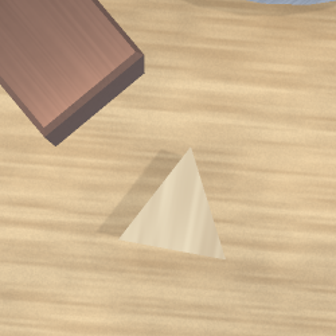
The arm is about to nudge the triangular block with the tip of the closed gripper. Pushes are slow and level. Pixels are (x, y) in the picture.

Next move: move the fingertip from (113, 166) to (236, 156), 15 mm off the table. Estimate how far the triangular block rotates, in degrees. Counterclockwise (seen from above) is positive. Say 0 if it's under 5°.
-36

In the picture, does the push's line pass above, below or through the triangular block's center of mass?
Above it

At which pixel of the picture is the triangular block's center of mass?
(176, 215)

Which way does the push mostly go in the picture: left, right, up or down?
right
